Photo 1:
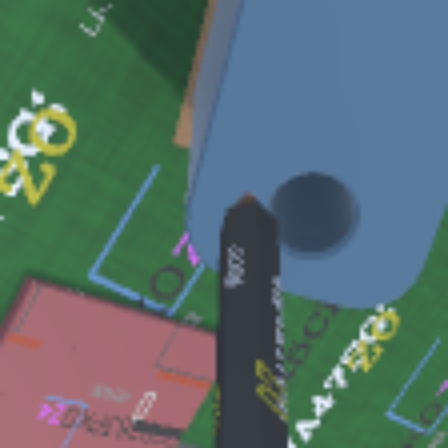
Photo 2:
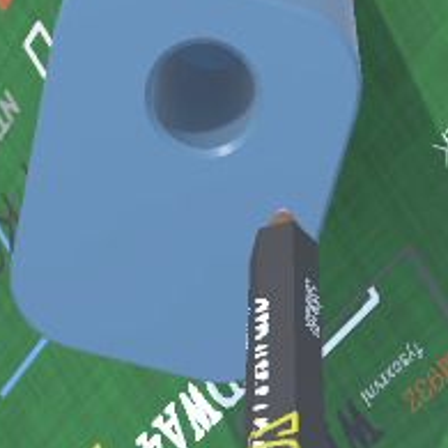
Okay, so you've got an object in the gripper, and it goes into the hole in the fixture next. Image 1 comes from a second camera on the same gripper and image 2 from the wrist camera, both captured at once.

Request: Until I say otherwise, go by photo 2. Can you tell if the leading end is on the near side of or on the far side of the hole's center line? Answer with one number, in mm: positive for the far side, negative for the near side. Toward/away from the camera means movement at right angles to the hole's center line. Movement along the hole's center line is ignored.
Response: 10.1
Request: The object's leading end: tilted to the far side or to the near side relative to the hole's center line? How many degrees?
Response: 0 deg
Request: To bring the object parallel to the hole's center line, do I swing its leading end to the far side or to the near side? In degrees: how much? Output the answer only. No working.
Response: 0 deg
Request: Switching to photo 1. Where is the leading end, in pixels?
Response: (248, 193)
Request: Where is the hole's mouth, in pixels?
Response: (311, 215)
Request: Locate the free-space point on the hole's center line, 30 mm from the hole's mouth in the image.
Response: (318, 290)
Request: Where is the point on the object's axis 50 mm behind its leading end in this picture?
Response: (249, 332)
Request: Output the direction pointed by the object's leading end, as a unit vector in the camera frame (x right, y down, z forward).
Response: [0.00, -0.62, 0.79]
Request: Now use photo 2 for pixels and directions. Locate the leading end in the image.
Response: (283, 211)
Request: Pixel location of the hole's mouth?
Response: (204, 99)
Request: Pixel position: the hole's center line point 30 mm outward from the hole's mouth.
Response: (196, 176)
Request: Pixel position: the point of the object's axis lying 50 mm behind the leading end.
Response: (284, 377)
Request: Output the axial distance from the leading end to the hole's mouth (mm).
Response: 15.6 mm
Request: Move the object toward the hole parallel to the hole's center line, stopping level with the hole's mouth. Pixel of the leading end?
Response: (283, 170)
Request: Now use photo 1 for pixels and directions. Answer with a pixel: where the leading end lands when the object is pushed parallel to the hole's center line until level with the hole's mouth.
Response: (248, 158)
